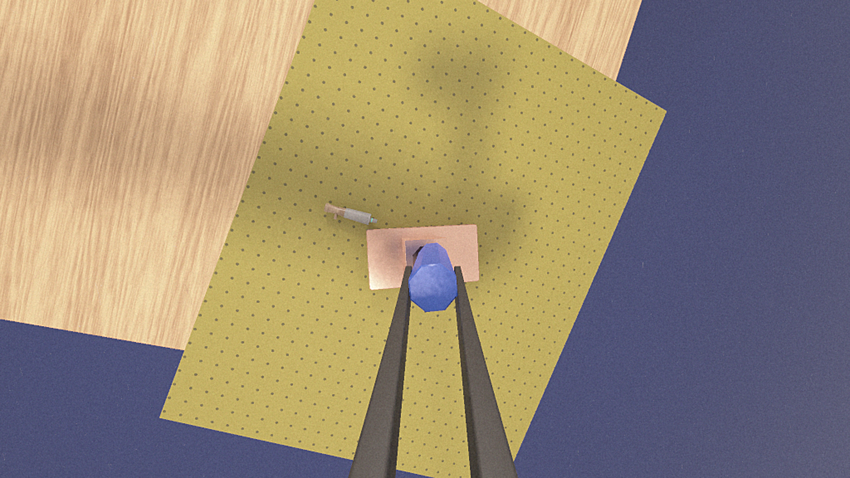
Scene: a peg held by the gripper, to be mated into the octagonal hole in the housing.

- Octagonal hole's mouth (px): [426, 259]
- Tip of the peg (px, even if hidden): [433, 256]
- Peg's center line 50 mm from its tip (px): [433, 266]
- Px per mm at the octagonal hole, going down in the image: 1.1
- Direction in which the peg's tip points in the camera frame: [0.00, -0.06, 1.00]

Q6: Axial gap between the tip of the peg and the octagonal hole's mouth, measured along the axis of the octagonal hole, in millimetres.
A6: Unclear when looking along the axis: probably 0 to 19 mm. A side view would settle it.
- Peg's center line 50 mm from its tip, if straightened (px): [444, 263]
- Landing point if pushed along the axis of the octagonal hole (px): [432, 256]

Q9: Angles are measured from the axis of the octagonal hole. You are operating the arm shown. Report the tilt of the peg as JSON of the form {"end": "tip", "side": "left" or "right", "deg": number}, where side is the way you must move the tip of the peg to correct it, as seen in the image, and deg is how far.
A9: {"end": "tip", "side": "left", "deg": 9}

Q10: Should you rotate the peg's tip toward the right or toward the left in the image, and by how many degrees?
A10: Toward the left, 9°

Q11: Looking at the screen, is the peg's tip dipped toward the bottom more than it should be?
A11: No

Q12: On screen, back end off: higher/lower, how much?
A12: Lower, 2°

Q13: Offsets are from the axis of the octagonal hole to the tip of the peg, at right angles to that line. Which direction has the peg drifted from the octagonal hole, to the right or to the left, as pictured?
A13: It has drifted to the right.
